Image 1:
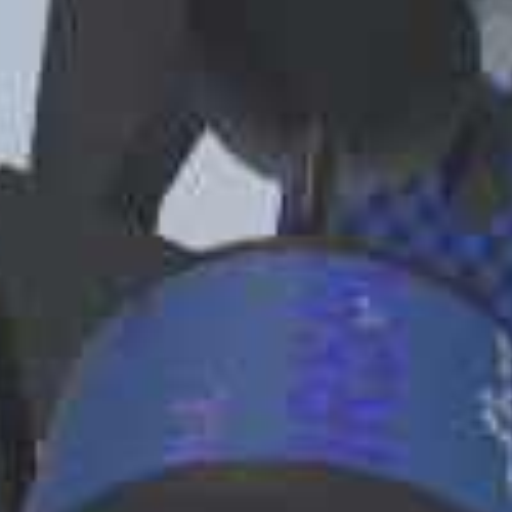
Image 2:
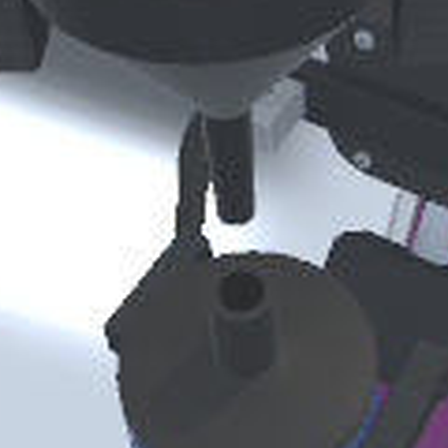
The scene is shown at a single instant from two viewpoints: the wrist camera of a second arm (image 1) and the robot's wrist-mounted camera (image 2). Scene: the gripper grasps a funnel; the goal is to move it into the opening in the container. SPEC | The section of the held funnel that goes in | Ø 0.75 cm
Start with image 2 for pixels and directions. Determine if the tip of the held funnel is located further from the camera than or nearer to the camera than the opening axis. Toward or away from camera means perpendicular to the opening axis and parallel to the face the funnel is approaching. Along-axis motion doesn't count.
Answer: Nearer
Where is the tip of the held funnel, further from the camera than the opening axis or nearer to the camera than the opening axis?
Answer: Nearer
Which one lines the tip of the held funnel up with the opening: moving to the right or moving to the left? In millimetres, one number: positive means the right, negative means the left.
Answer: 0
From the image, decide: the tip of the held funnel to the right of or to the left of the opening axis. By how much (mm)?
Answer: 0 mm
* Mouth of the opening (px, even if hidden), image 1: [323, 335]
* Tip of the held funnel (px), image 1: [308, 236]
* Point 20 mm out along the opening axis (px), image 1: [333, 242]
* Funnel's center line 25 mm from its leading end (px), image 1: [320, 144]
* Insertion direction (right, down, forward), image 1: [-0.02, 0.68, -0.73]
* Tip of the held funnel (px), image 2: [236, 211]
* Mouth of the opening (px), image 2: [241, 290]
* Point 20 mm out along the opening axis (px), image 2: [234, 218]
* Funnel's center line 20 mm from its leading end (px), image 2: [227, 121]
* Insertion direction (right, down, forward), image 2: [0.02, 0.76, 0.65]
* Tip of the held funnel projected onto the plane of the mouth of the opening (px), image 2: [246, 319]
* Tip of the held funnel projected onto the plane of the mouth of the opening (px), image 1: [290, 368]
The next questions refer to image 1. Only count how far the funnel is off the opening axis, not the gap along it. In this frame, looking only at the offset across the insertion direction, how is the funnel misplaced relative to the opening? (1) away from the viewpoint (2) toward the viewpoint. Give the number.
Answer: 1
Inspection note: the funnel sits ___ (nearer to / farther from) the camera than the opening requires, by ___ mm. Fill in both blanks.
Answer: Farther from, 5 mm
